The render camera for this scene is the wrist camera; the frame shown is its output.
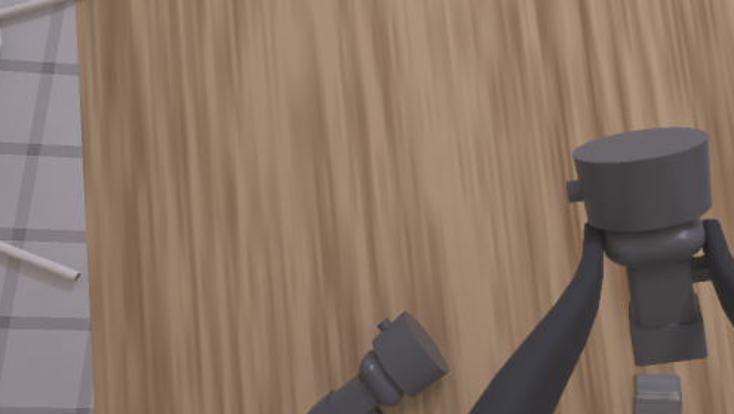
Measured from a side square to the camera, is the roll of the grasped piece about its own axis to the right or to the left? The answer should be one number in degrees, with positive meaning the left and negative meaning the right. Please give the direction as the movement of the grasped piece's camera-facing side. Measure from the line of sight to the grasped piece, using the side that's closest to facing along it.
+0.4

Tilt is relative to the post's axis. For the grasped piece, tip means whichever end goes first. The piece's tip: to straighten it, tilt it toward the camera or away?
Away, by 3.5°.

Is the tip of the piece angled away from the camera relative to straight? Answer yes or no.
no

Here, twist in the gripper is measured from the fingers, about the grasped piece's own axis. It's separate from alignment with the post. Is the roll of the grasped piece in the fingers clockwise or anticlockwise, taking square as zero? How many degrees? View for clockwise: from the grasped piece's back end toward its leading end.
Clockwise, 0.6°

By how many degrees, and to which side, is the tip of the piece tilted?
9.6° to the right

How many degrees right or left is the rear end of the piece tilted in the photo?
9.6° left.

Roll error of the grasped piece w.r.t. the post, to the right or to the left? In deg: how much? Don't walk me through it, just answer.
Right, 0.9°
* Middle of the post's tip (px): (657, 382)
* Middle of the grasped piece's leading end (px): (669, 346)
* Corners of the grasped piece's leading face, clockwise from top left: (633, 334), (701, 325), (708, 358), (635, 368)
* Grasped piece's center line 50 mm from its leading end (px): (641, 156)
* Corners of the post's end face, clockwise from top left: (637, 373), (675, 374), (677, 392), (638, 390)
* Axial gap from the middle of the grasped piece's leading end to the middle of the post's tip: 10.6 mm
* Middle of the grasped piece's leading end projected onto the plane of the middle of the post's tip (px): (668, 382)
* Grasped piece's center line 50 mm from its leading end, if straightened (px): (676, 159)
